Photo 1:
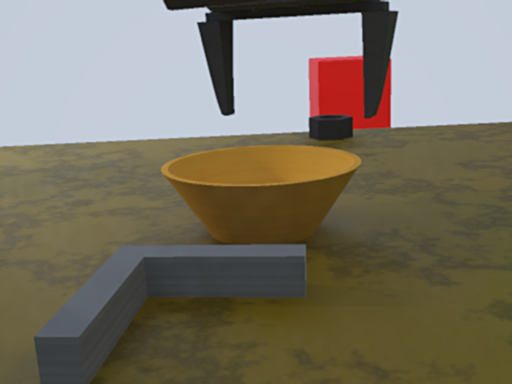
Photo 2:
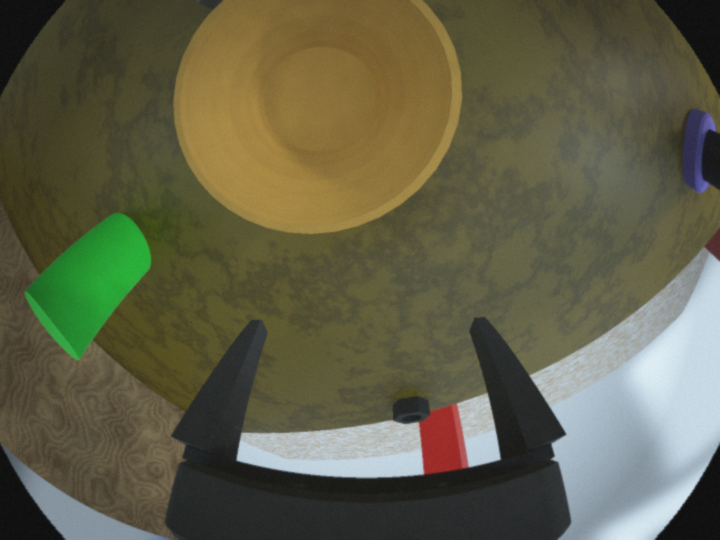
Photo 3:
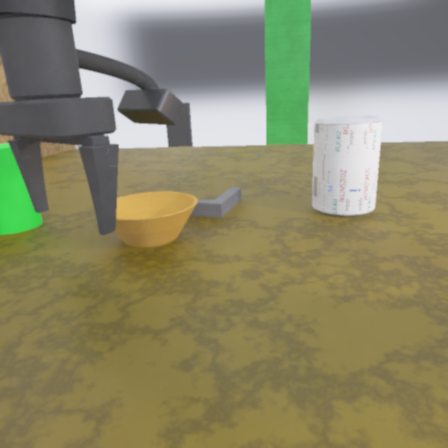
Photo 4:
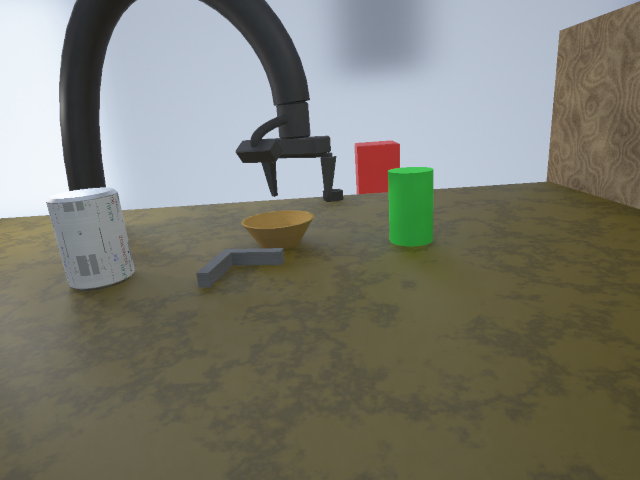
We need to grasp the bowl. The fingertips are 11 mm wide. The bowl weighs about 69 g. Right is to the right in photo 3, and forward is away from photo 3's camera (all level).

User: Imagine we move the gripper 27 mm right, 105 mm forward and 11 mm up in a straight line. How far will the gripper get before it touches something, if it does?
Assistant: All the way
